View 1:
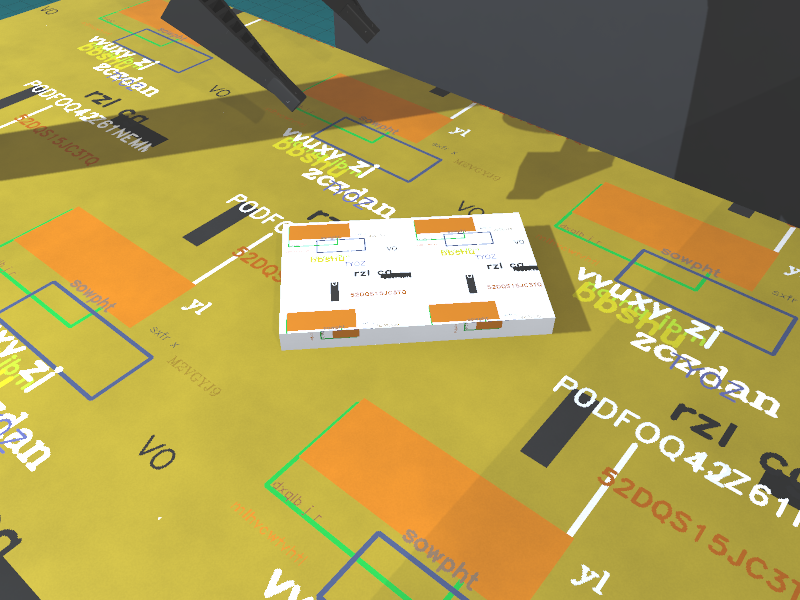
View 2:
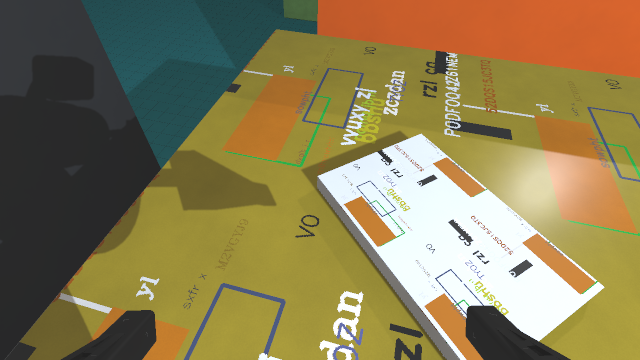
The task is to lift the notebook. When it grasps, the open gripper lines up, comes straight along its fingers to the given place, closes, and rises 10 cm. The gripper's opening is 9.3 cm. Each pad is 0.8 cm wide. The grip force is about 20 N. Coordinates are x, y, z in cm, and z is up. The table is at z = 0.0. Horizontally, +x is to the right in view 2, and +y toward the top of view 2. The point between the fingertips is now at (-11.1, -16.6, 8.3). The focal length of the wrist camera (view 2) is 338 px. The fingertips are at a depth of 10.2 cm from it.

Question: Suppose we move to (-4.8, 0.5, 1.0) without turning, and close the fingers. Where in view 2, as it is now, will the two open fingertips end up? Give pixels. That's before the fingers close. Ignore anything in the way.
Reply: (336, 139) and (450, 139)

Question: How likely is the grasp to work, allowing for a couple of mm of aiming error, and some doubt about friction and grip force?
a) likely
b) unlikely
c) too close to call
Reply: b

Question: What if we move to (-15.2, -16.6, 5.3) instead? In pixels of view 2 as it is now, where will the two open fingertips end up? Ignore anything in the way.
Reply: (71, 355) and (327, 351)

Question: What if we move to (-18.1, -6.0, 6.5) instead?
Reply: (102, 137) and (272, 137)

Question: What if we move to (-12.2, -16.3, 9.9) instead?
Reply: (98, 294) and (441, 290)

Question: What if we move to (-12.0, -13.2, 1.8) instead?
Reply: (203, 302) and (386, 300)

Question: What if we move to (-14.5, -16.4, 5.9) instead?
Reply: (85, 343) and (348, 339)

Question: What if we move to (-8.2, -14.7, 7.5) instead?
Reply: (265, 279) and (522, 276)

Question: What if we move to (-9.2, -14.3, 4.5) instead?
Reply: (249, 303) and (465, 300)
